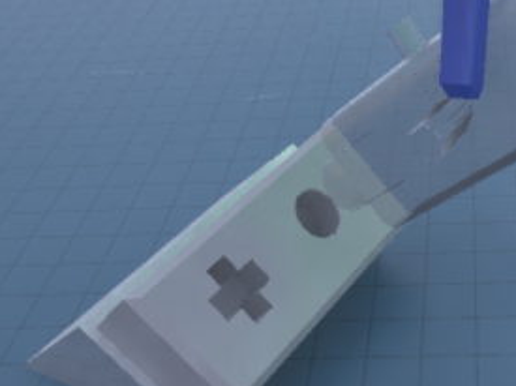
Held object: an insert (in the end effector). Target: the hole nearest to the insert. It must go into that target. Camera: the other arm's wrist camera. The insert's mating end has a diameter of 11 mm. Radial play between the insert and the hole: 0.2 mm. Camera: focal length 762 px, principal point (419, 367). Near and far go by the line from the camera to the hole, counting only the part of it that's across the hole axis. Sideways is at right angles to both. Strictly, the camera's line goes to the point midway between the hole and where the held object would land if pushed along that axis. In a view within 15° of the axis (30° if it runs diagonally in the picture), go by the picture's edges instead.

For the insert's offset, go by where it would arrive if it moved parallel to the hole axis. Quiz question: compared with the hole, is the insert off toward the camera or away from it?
Toward it
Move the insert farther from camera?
Yes
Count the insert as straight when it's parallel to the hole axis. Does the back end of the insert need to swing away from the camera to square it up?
No
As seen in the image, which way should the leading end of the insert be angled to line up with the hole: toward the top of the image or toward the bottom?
bottom
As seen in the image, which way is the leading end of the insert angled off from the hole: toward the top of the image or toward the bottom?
top
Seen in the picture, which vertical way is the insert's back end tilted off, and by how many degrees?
Down, 4°
